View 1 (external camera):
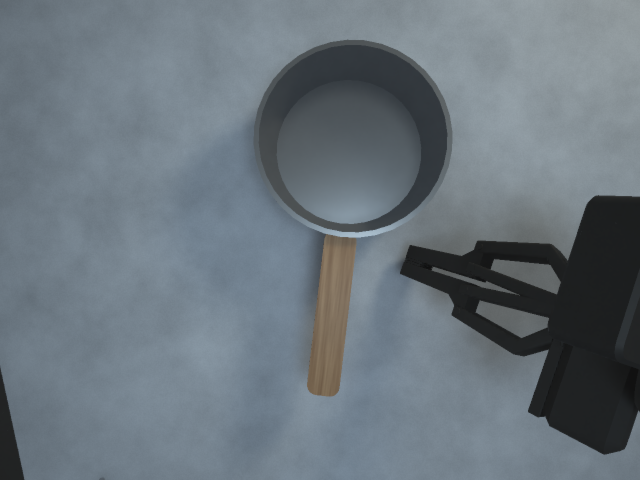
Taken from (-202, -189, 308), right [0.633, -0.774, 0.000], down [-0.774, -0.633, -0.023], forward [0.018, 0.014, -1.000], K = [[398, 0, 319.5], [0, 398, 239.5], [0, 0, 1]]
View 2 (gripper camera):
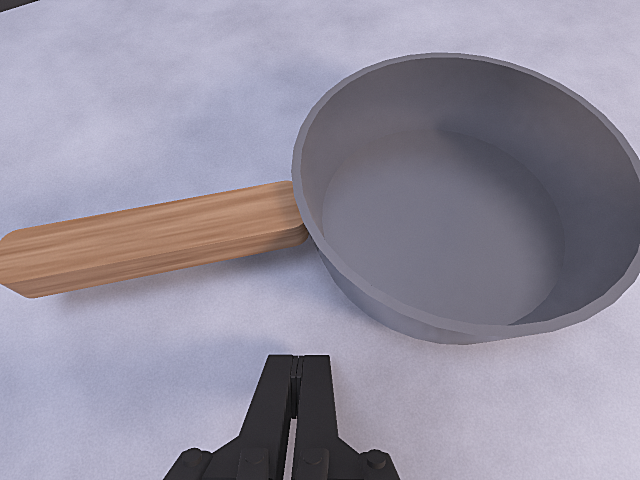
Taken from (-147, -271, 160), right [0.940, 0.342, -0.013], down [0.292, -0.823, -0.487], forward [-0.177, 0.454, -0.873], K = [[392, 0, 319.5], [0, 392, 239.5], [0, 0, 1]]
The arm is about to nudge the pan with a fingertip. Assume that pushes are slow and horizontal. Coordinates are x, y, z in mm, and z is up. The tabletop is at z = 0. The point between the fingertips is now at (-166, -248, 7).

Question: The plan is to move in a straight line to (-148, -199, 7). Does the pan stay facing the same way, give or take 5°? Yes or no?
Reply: Yes

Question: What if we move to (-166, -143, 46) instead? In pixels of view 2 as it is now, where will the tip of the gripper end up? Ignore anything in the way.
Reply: (387, 105)
